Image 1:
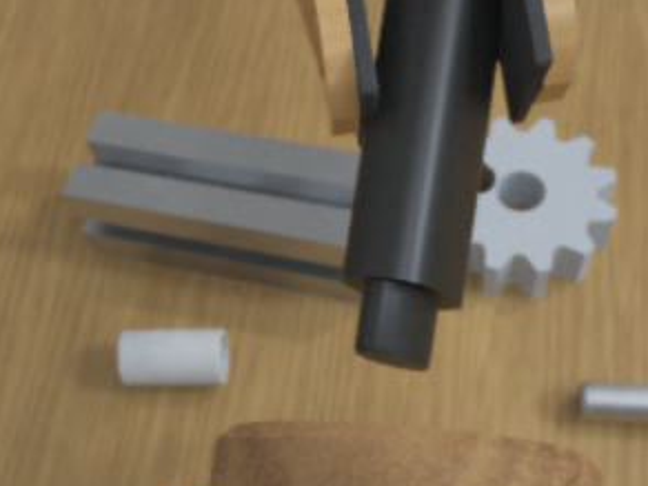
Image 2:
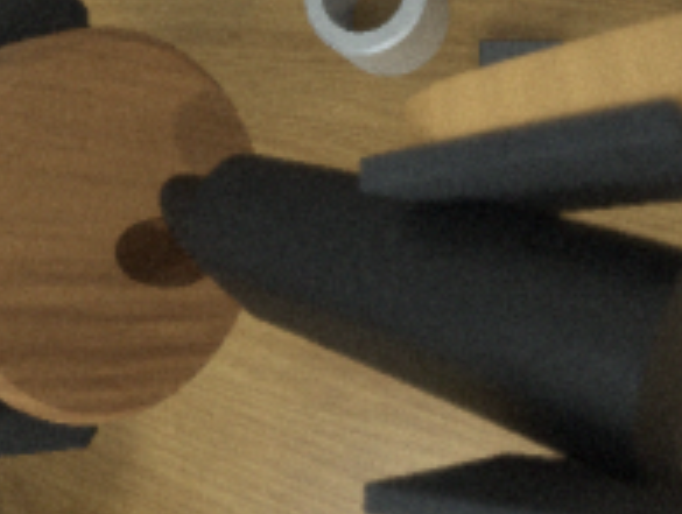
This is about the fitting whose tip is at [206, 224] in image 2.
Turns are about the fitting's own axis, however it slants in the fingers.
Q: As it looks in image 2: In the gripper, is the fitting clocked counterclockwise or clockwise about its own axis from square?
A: clockwise
